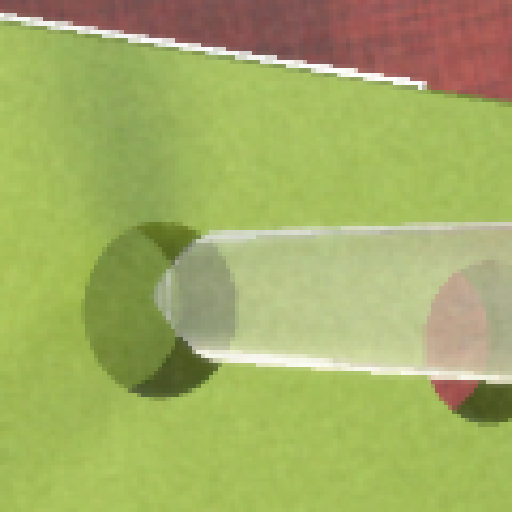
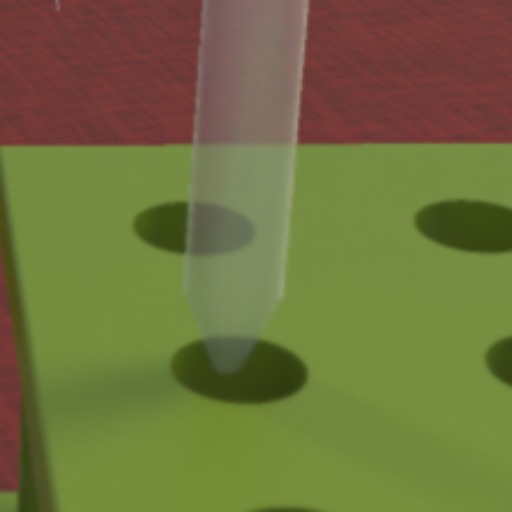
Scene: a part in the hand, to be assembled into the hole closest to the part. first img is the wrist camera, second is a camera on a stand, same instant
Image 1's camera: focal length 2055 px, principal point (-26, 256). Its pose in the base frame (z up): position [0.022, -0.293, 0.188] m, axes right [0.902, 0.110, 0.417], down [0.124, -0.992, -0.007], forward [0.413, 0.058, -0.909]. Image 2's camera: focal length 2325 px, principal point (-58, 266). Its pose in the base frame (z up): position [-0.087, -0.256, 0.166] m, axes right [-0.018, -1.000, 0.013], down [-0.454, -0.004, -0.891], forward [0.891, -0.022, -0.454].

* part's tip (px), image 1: (165, 295)
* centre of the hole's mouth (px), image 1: (162, 309)
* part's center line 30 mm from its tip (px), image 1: (434, 300)
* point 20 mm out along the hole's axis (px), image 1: (327, 315)
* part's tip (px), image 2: (227, 367)
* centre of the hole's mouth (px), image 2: (238, 369)
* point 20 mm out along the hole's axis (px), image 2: (255, 163)
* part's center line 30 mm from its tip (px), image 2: (251, 51)
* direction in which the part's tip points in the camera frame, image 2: [-0.01, 0.89, 0.45]
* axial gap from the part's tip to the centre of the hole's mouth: 0.2 mm
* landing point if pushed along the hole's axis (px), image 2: (226, 368)
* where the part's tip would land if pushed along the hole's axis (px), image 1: (164, 295)
